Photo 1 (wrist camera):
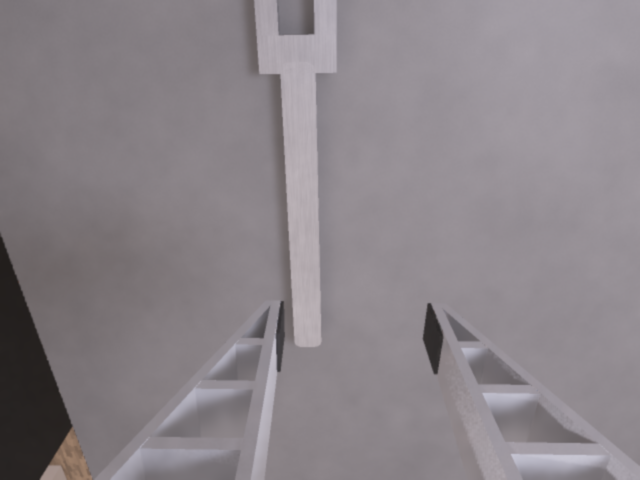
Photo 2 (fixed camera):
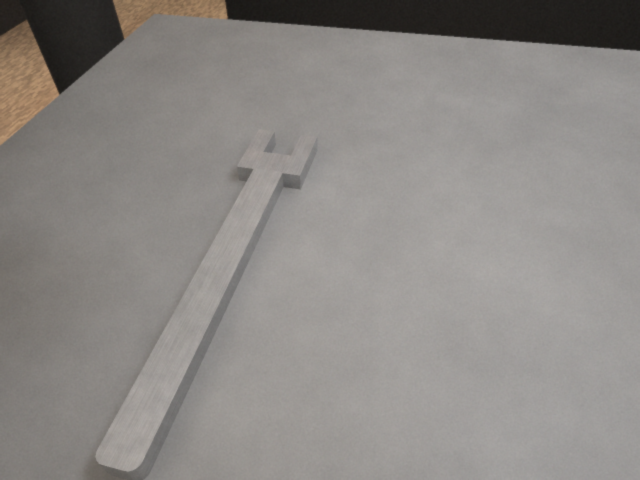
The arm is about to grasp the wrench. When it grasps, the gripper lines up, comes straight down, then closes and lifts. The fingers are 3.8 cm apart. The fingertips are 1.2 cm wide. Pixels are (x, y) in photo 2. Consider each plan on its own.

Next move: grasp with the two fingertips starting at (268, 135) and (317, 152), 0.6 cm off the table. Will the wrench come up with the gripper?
No

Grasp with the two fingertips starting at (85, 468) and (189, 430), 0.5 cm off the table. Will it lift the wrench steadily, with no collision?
No.

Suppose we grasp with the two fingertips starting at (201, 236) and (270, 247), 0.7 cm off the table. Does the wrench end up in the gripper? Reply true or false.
true

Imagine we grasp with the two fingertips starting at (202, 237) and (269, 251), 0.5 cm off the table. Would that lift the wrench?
Yes

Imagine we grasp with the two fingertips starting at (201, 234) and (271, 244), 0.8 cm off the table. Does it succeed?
Yes.

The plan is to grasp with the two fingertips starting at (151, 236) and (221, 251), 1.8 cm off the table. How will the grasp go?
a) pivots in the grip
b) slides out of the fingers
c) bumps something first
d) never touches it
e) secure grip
d

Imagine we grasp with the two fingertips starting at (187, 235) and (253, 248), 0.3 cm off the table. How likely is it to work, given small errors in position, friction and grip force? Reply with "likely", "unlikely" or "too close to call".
too close to call

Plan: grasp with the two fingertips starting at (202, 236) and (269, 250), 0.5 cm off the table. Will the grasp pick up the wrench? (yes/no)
yes

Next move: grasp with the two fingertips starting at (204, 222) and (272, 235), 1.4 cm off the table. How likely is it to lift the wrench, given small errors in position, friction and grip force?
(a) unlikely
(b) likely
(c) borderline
a
